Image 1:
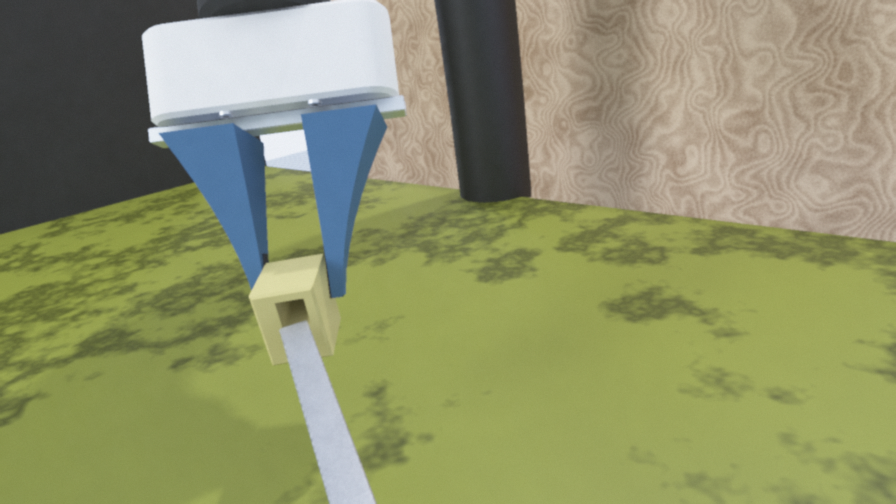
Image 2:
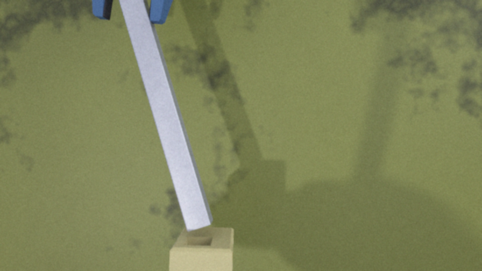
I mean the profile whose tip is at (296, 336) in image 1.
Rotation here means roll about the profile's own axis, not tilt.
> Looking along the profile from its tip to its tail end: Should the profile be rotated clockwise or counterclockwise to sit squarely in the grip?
Counterclockwise
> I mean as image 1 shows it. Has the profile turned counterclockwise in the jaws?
Yes
